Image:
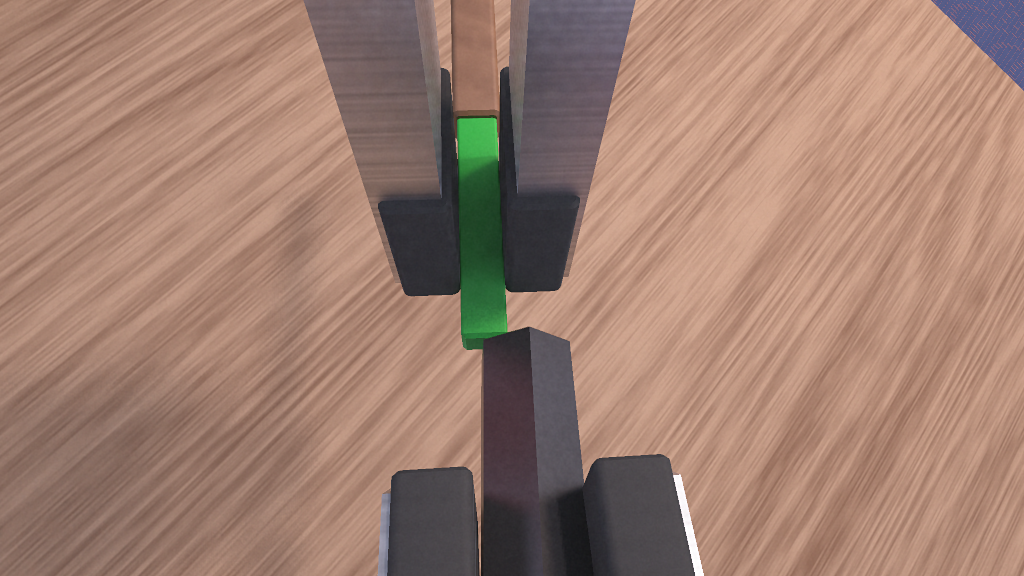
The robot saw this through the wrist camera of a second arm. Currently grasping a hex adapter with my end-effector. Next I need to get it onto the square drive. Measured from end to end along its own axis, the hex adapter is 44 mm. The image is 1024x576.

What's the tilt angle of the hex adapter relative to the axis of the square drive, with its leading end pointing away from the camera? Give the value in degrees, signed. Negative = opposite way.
+14
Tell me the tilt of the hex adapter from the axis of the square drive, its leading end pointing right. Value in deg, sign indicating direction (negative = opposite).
+1
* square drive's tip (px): (484, 343)
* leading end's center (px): (524, 351)
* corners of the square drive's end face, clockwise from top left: (465, 338), (504, 336), (503, 348), (466, 350)
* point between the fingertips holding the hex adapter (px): (527, 492)
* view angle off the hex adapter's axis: 59°
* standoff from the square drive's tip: 1.6 mm
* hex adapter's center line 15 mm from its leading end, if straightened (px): (531, 463)
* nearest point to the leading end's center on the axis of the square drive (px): (485, 354)
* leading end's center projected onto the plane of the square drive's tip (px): (523, 340)
